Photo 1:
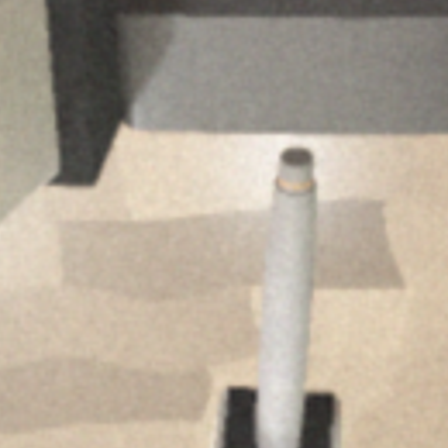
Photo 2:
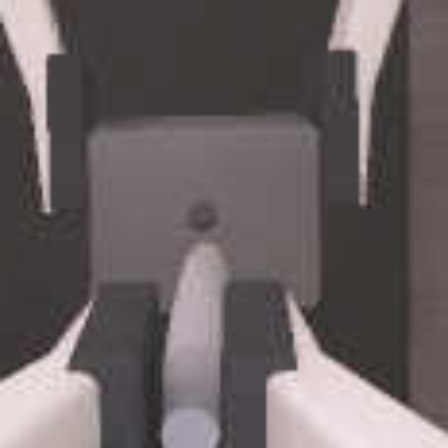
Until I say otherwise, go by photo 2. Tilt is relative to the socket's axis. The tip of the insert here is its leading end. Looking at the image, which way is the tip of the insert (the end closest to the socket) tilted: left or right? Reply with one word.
right
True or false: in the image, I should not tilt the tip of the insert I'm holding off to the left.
False
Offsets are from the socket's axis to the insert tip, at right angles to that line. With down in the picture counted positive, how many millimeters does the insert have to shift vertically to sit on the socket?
-2.9 mm
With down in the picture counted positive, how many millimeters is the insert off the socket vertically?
2.9 mm
